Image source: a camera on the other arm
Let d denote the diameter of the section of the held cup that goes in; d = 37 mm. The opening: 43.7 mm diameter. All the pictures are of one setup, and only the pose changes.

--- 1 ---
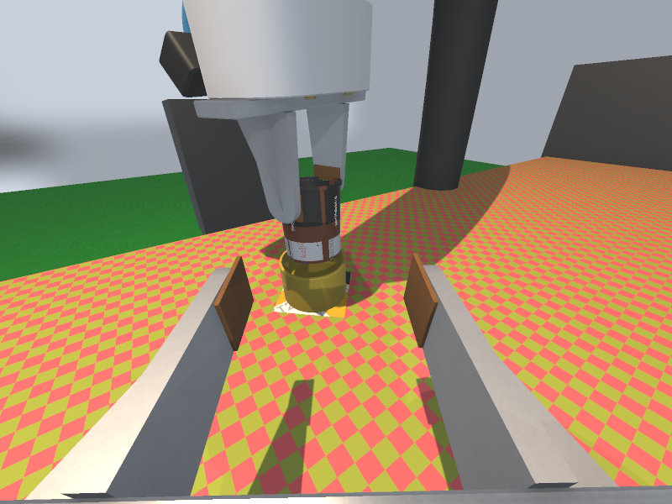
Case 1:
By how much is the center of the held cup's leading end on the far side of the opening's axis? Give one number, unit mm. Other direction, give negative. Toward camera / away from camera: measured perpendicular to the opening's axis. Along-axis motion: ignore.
+0.3

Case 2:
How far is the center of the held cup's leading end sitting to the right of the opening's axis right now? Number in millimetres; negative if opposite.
+1.4

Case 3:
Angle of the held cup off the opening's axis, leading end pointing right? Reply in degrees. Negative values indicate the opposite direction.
0

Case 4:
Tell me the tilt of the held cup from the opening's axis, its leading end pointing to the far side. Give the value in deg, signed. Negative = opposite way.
-9

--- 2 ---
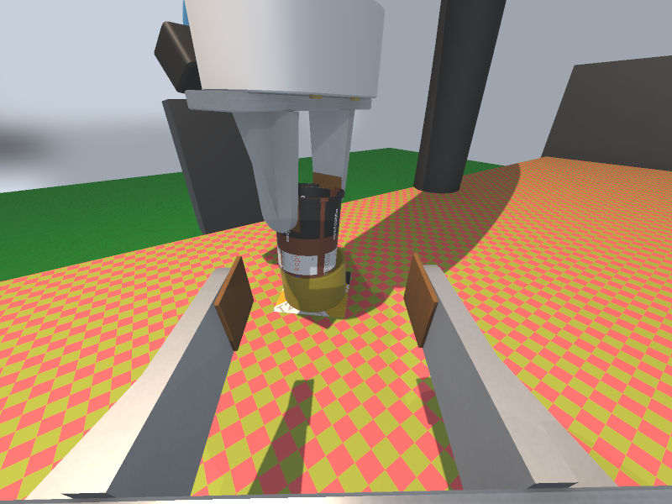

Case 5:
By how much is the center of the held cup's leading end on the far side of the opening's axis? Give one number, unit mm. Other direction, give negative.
-12.7

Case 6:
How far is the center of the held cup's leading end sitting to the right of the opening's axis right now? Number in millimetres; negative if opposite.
-3.8

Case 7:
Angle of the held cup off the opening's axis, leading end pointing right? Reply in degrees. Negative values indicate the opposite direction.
-5

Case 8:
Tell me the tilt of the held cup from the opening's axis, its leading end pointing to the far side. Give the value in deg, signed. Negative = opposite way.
-8

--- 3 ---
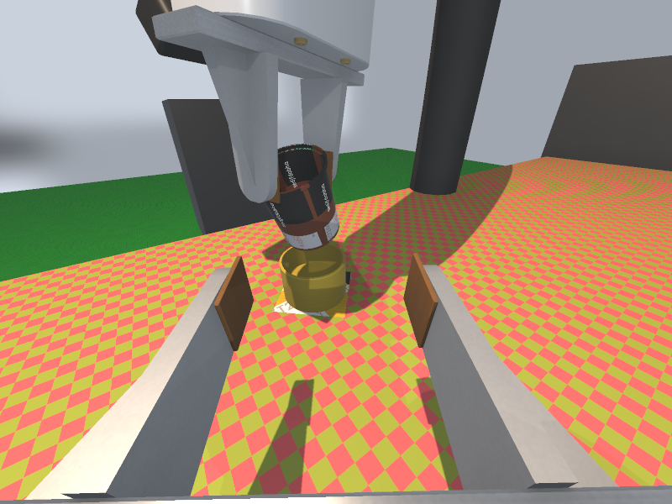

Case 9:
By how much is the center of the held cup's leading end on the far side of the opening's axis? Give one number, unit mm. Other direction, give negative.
+1.4

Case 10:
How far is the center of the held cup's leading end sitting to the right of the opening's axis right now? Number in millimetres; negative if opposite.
+1.4

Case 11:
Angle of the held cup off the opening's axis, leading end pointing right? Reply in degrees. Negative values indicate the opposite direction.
+13

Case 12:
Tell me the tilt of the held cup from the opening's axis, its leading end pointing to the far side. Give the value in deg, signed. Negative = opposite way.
+17

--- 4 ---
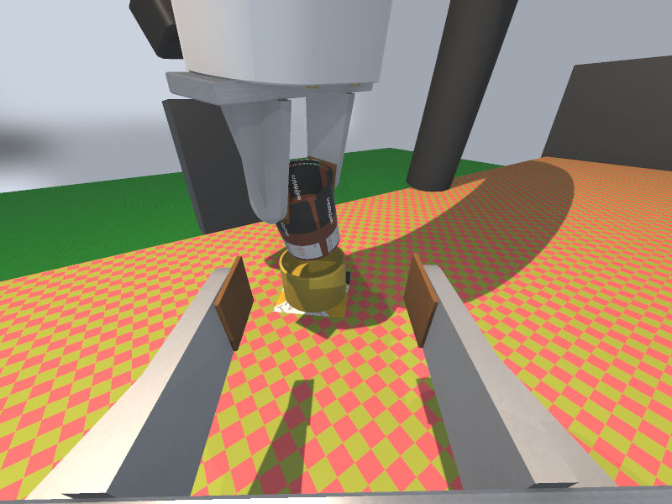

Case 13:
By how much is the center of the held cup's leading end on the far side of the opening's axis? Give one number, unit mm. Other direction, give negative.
+2.1

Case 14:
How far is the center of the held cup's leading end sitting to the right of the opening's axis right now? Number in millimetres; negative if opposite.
+1.4

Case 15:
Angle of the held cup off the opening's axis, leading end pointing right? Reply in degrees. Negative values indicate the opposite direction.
+9

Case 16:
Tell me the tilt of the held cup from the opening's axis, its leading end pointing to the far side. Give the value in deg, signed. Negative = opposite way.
+14

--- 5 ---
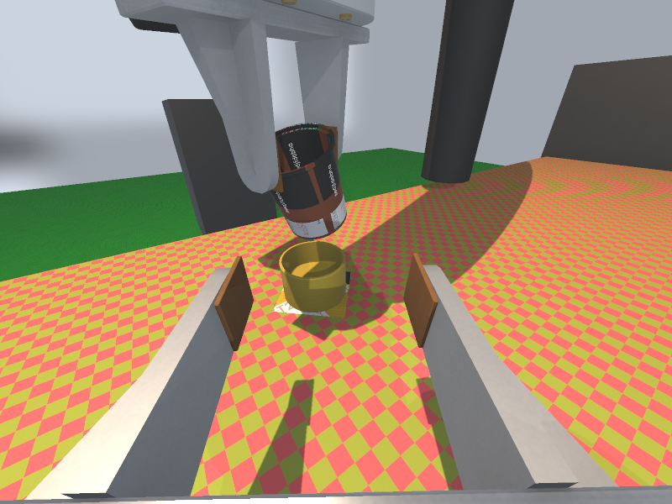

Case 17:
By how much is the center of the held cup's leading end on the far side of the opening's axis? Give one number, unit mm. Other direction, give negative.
-4.1

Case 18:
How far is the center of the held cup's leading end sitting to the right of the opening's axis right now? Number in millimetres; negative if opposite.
+5.5

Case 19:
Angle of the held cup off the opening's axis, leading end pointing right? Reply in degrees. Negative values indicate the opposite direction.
+13

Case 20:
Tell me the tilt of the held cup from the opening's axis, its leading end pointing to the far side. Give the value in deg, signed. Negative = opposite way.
+17

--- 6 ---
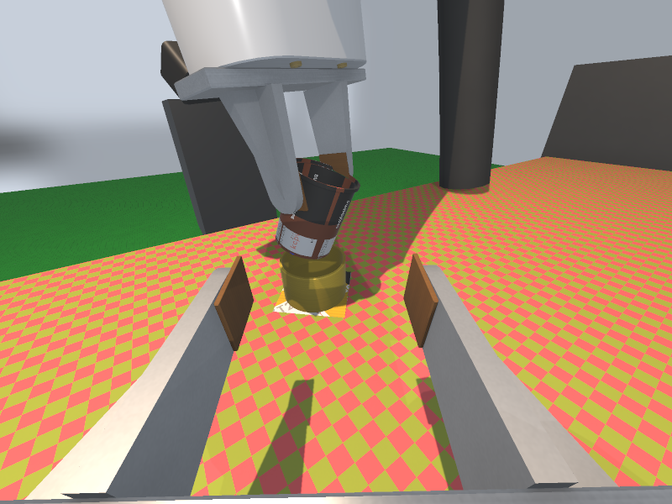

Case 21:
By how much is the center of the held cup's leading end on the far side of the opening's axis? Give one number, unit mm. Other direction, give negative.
-3.3

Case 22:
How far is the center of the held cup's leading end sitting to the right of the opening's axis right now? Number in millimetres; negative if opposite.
-5.2

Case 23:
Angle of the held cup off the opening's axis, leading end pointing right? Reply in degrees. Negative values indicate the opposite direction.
-20

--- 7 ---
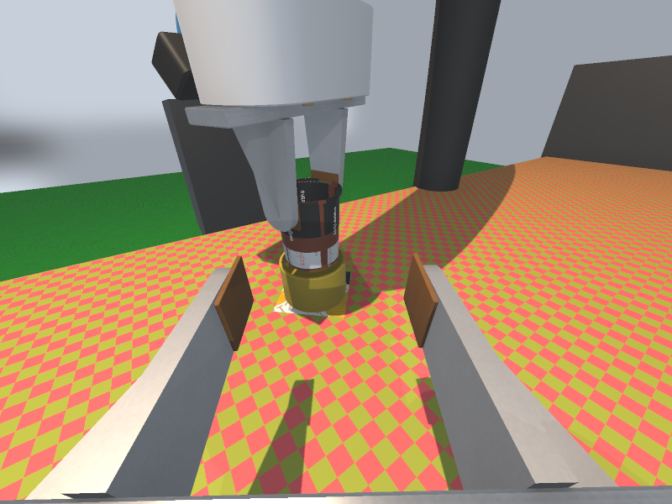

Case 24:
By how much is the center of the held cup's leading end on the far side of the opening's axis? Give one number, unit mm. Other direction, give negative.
0.0

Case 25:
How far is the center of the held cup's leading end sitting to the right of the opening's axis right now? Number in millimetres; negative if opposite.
0.0

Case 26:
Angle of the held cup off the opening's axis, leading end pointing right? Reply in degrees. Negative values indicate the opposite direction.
0

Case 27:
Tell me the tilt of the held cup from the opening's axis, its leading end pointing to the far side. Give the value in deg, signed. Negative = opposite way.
0

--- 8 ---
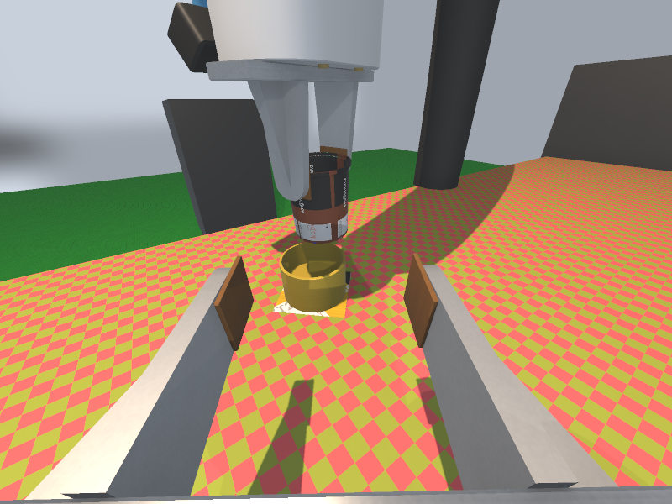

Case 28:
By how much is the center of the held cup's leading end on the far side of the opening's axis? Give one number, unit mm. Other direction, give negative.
+13.1

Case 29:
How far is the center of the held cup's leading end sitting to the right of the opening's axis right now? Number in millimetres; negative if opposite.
+8.1

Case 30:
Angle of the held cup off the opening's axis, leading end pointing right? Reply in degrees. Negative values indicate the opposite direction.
+1

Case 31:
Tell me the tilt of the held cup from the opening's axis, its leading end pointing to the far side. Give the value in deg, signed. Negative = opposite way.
+2
